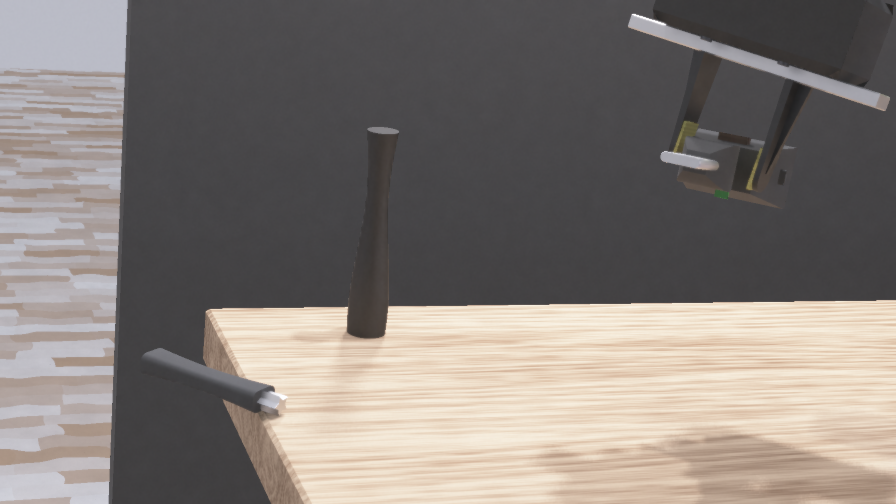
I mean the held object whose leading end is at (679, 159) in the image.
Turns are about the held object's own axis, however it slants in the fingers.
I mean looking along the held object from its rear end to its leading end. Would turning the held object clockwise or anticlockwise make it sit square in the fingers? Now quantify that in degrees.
anticlockwise, 8 deg
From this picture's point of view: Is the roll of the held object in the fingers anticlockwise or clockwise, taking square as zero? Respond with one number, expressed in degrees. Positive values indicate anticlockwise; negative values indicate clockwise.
8
